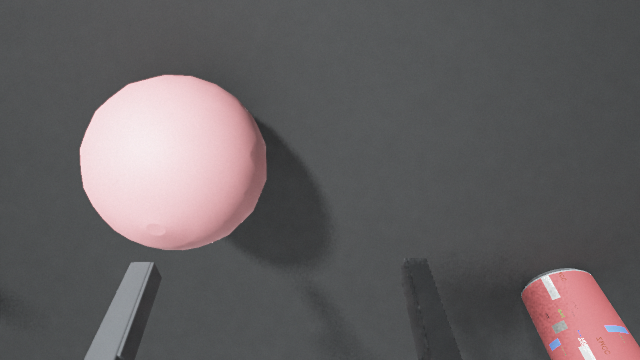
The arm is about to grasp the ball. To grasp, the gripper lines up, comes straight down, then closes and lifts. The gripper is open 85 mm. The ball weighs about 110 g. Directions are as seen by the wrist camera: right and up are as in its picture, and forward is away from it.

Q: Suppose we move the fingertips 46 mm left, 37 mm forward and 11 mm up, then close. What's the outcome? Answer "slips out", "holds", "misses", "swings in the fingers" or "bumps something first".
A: slips out

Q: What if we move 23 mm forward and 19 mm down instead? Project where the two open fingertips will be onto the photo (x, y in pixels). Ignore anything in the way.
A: (183, 302) and (389, 298)

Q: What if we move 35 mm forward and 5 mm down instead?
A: (193, 261) and (383, 258)

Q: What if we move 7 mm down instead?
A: (158, 289) and (401, 285)

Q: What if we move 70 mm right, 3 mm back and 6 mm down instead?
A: (361, 288) and (605, 283)
